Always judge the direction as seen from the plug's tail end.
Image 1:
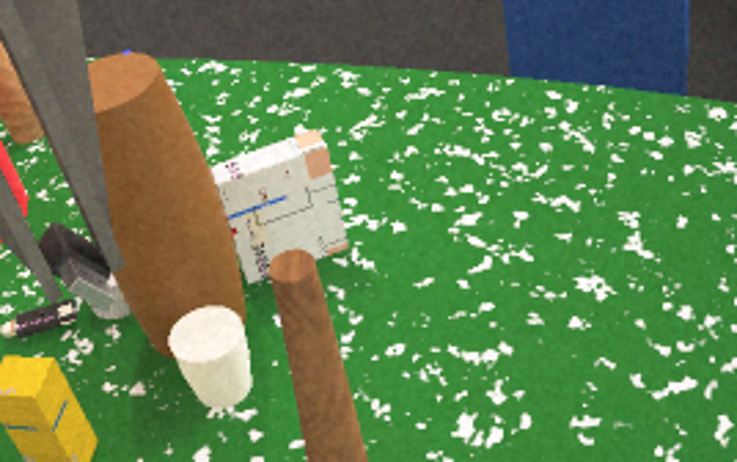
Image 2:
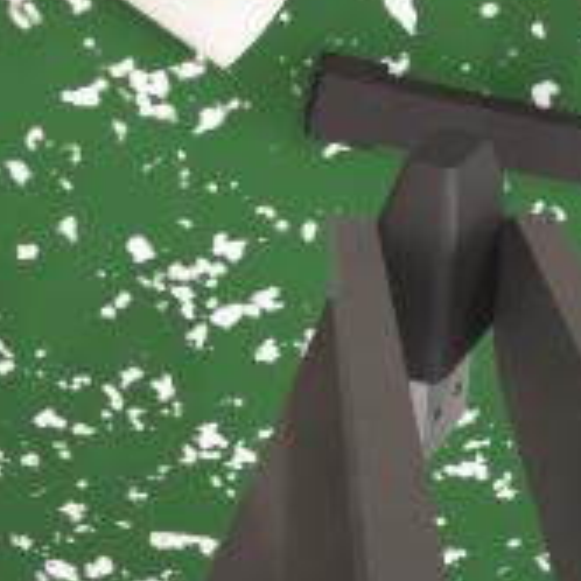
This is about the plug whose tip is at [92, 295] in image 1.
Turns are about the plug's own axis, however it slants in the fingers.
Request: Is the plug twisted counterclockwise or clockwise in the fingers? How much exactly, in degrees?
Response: 32° clockwise
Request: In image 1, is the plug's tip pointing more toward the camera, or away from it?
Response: Toward
